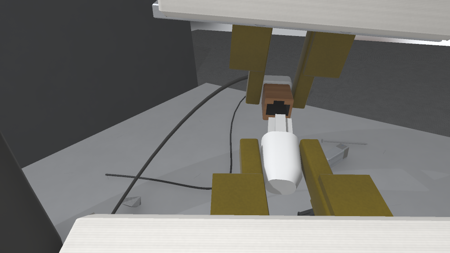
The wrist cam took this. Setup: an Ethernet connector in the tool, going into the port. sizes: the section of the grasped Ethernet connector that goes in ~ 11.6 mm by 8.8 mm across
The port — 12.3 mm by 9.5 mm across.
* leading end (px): (279, 122)
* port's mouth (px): (277, 109)
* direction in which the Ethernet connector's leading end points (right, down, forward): [0.16, -0.61, 0.78]
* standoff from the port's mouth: 9.0 mm
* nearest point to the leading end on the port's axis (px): (279, 119)
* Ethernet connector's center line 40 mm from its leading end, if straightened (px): (289, 182)
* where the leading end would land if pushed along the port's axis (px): (277, 112)

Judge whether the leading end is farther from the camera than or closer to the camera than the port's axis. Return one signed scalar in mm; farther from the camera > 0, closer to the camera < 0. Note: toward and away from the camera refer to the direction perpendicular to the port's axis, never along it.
2.0

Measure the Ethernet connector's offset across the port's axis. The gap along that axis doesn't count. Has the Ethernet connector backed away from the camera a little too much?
Yes

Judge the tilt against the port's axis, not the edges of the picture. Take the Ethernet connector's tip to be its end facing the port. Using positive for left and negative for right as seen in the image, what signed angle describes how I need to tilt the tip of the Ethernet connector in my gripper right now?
5°

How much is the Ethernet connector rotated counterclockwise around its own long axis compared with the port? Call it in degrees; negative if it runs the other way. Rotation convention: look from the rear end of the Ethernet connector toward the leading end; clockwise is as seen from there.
3
